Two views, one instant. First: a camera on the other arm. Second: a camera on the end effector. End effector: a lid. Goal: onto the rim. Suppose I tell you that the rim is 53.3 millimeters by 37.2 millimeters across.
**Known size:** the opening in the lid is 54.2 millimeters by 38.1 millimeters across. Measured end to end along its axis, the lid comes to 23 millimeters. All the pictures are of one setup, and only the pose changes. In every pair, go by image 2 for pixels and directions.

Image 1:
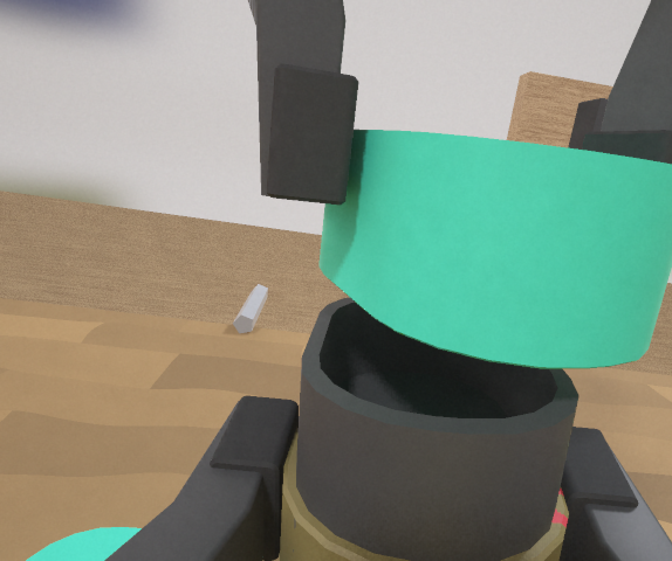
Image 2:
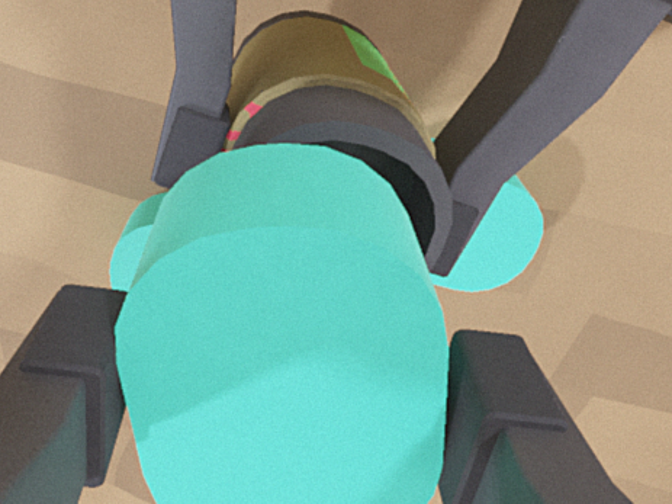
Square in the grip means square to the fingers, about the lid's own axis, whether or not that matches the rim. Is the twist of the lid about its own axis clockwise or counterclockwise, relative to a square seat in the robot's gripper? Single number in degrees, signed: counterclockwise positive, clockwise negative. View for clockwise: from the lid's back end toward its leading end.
11

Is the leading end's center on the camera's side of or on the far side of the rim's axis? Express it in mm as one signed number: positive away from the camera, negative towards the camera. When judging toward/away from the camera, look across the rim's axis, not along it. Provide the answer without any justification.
1.6

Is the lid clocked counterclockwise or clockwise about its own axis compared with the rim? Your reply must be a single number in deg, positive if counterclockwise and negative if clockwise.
24
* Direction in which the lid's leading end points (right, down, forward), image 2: [0.04, -0.43, 0.90]
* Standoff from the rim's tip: 6.9 mm

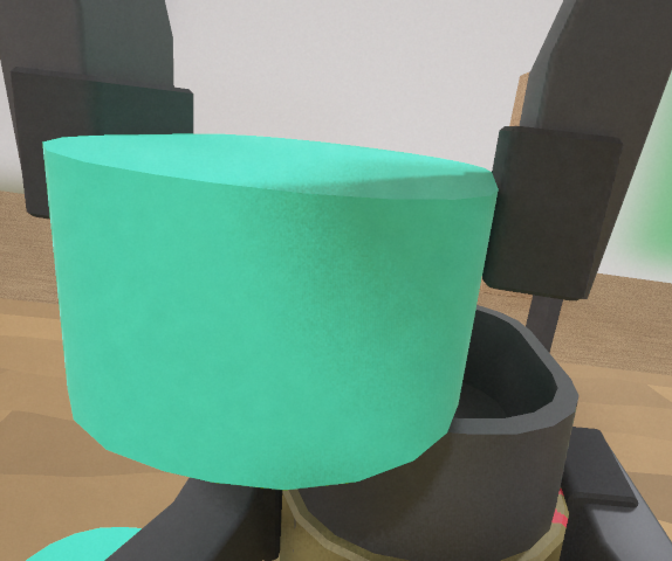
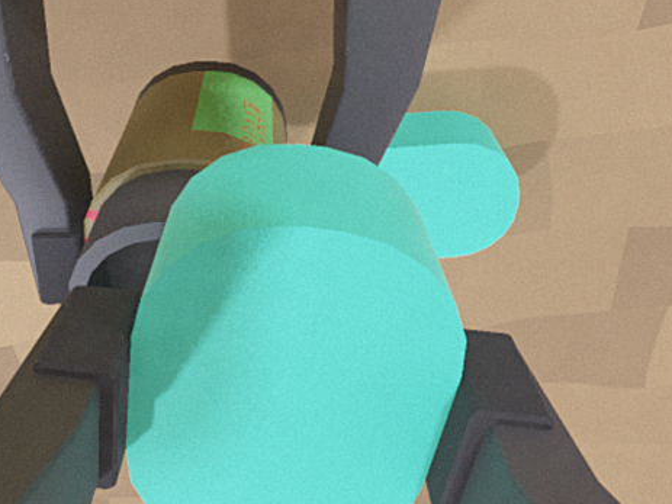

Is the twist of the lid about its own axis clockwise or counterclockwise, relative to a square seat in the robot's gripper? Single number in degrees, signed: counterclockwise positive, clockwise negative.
-1

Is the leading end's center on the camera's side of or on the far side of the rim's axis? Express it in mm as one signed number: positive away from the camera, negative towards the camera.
-14.5

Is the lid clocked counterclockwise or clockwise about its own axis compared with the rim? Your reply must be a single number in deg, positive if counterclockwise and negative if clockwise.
-10
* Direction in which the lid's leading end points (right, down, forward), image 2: [0.04, -0.43, 0.90]
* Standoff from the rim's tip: 4.0 mm
